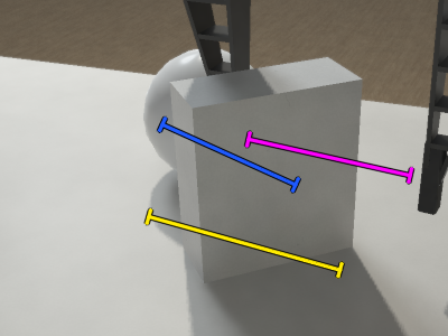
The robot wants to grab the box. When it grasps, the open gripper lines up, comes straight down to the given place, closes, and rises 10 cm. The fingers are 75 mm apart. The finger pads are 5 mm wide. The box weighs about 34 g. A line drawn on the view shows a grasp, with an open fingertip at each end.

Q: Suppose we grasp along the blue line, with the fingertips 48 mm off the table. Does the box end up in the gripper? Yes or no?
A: Yes
